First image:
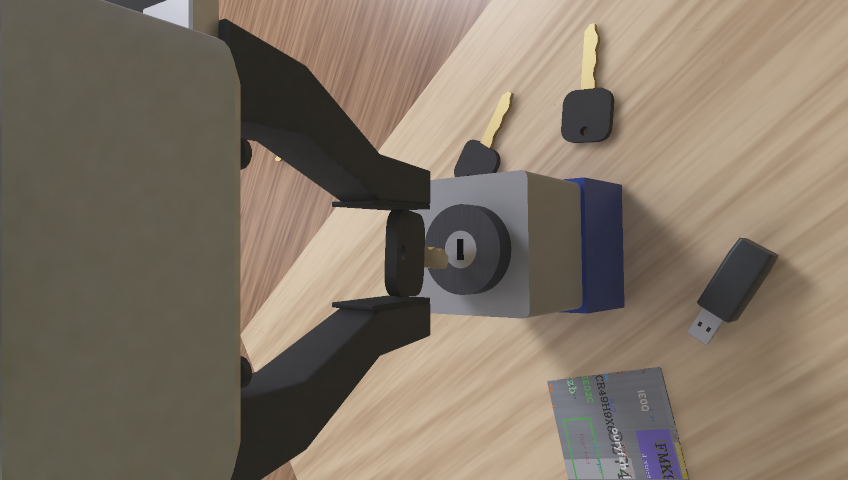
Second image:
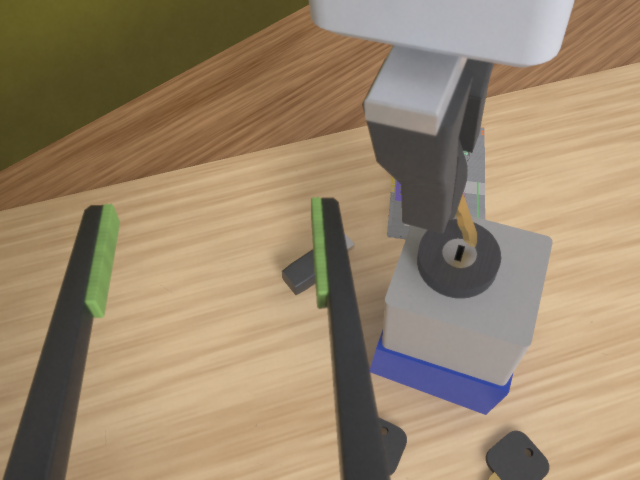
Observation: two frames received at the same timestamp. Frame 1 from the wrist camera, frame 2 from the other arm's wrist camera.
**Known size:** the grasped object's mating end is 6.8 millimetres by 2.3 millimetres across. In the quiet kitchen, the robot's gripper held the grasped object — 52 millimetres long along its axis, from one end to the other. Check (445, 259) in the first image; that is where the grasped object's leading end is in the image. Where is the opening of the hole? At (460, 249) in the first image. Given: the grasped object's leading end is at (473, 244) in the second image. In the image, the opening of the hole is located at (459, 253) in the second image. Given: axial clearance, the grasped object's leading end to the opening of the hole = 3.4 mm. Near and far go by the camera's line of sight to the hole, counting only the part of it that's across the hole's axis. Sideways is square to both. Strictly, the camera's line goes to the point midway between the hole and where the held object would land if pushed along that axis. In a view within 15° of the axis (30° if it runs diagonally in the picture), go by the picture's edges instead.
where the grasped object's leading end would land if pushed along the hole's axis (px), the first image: (451, 258)
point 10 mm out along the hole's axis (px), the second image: (463, 239)
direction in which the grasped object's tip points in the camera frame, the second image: [0.39, 0.55, 0.74]
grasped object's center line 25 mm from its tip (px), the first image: (422, 255)
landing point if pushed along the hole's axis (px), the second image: (471, 249)
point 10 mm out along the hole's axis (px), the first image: (443, 249)
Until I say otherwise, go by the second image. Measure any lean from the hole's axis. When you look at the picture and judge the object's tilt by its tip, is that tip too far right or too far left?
The tip is too far right.
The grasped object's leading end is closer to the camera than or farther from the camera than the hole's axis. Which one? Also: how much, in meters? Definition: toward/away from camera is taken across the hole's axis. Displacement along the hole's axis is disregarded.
0.0031 m farther
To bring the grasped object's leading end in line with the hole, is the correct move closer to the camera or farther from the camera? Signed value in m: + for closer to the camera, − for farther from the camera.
0.0031
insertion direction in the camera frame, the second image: [0.07, 0.52, 0.85]
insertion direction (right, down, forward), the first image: [0.60, 0.02, 0.80]
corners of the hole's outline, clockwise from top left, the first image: (457, 239), (463, 238), (463, 260), (457, 260)
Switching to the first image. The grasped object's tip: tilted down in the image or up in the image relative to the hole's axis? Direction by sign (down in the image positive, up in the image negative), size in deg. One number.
3
